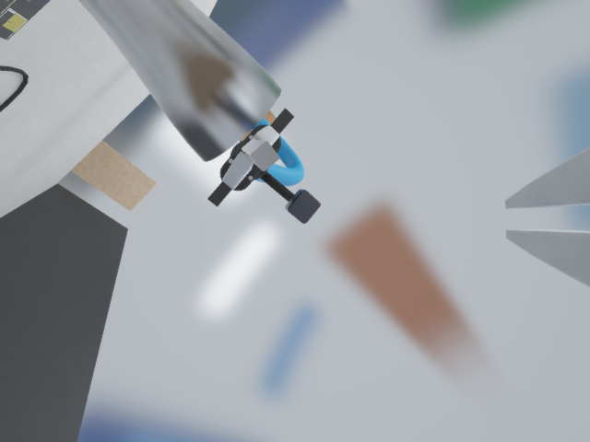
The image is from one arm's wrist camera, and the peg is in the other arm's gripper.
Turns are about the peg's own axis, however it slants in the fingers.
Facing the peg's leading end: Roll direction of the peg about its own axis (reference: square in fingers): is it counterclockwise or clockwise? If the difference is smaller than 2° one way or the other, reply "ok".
clockwise

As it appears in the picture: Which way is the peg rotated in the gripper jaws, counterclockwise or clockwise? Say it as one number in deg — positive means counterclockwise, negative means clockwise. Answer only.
-9

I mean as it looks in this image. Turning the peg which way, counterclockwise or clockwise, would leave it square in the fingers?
counterclockwise
